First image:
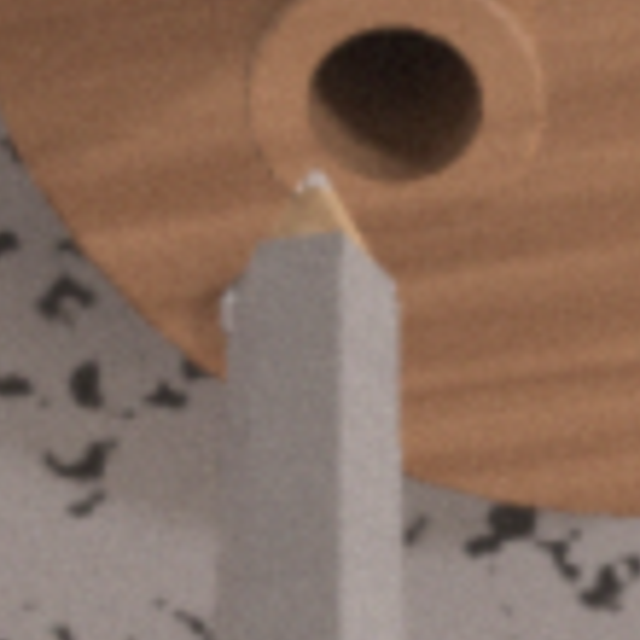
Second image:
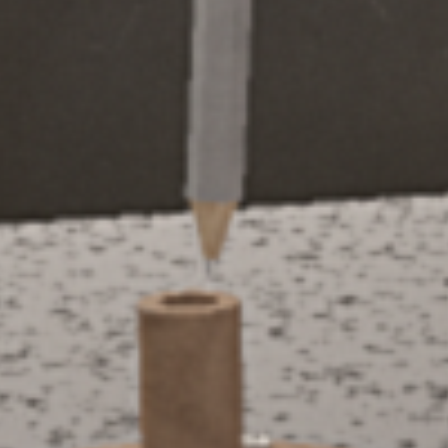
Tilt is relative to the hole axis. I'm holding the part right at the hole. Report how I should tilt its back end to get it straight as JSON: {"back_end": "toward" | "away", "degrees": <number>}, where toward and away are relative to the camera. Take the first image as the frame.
{"back_end": "toward", "degrees": 3.8}
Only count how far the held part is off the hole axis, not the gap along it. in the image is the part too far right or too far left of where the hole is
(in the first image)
too far left
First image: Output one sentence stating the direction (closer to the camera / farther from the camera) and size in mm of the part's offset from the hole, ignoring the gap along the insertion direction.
The part is 2.6 mm farther from the camera.
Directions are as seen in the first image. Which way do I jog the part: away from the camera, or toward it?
toward
